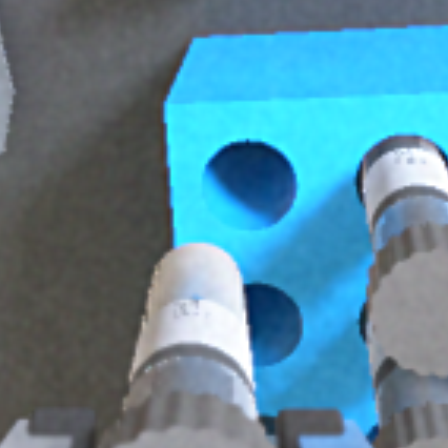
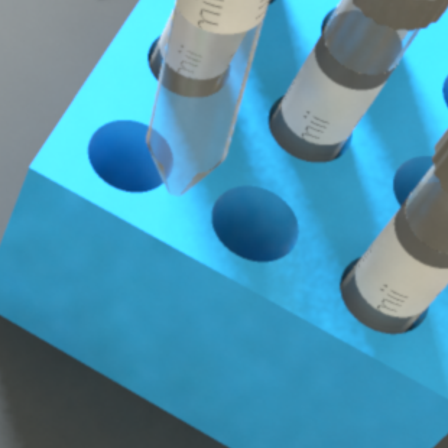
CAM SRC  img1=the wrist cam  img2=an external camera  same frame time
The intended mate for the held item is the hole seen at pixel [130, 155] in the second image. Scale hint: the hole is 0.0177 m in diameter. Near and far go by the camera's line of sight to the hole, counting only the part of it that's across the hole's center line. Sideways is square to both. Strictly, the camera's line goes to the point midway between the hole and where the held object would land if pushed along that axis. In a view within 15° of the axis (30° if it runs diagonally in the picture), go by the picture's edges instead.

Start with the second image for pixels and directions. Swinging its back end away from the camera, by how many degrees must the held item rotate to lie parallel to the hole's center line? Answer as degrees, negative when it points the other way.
-5

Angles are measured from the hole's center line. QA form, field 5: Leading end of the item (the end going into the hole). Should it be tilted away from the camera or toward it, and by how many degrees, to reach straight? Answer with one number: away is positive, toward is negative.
5°

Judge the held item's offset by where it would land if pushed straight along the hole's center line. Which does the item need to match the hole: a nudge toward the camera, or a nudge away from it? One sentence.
It needs a nudge away from the camera.

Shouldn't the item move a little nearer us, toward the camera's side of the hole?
No

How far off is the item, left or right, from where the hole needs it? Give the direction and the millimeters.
10.9 mm right

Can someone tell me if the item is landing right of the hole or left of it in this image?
It's landing right of it.

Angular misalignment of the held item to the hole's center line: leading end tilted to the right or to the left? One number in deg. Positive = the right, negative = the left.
9
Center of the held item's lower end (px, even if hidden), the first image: (198, 268)
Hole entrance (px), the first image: (249, 185)
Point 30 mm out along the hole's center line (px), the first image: (241, 246)
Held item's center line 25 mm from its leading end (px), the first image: (196, 305)
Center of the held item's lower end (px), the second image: (176, 188)
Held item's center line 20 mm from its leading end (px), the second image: (192, 120)
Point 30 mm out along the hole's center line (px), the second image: (169, 72)
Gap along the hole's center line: 10.7 mm
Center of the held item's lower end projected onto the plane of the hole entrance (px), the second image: (161, 215)
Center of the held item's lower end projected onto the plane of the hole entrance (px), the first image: (203, 246)
